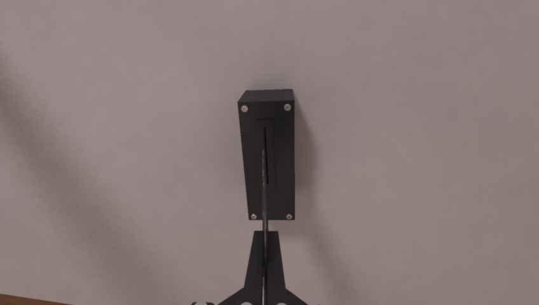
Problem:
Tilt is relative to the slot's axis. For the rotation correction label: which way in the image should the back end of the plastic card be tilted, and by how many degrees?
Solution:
Left, 5.1°

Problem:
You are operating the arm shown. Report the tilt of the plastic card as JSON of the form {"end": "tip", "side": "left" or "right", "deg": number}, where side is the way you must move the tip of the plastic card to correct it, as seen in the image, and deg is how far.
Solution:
{"end": "tip", "side": "right", "deg": 5.1}

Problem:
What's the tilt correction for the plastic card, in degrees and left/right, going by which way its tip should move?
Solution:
5.1° right

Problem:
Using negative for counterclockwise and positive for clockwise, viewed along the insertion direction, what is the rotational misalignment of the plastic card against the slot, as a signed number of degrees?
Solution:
+3.8°

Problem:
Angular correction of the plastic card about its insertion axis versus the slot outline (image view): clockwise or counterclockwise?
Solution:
counterclockwise

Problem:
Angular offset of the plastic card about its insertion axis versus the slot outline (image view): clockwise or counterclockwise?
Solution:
clockwise
